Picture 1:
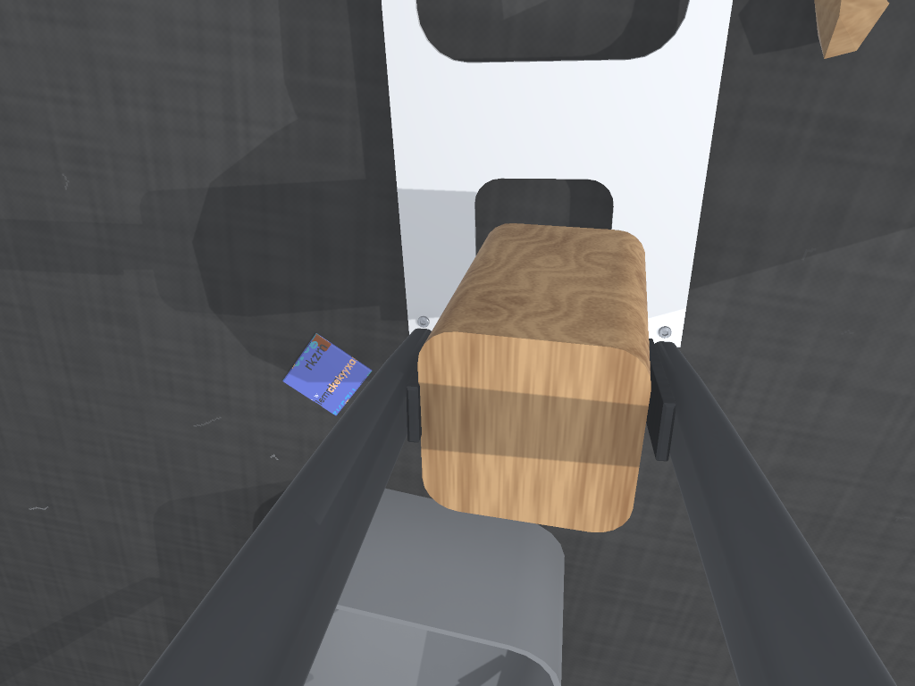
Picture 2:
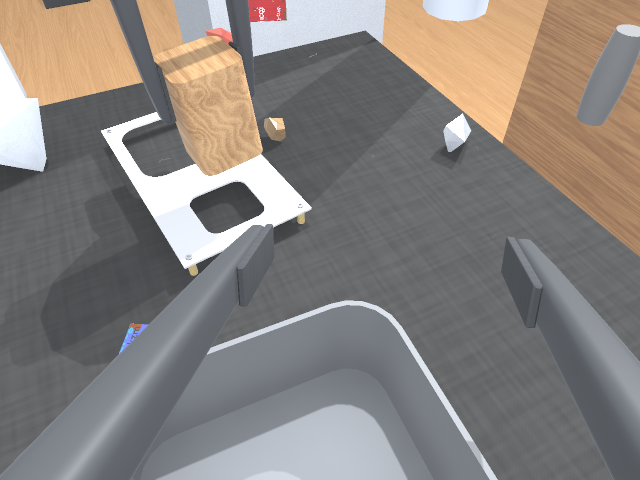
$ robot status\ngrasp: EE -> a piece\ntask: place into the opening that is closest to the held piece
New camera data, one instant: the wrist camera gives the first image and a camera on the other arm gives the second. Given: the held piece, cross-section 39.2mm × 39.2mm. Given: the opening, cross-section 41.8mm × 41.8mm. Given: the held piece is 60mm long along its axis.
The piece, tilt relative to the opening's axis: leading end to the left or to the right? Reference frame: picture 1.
Right
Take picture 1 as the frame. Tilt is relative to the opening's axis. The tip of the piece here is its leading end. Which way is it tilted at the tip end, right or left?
right
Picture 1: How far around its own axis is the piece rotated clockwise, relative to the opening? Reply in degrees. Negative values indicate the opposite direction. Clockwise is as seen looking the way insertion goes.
+1
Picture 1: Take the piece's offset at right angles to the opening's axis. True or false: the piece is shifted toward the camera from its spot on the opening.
True
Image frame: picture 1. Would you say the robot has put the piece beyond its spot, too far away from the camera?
No
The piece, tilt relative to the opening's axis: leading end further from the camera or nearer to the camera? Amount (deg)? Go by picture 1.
2° further
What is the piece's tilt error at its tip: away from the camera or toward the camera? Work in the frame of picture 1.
The tip is off by 2° away from the camera.
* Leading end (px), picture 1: (559, 301)
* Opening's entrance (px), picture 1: (541, 245)
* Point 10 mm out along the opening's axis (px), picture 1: (540, 257)
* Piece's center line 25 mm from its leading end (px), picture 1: (548, 346)
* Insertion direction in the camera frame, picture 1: [0.16, -0.50, 0.85]
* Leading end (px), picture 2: (223, 149)
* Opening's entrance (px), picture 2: (226, 205)
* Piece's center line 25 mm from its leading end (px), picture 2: (213, 114)
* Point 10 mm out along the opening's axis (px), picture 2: (224, 194)
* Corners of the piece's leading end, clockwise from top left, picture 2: (182, 146), (238, 122), (266, 152), (207, 179)
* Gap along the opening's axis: 42.7 mm
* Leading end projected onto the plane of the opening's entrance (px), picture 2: (234, 200)
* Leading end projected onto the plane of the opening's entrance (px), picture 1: (562, 239)
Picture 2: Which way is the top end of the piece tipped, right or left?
It's tipped left.
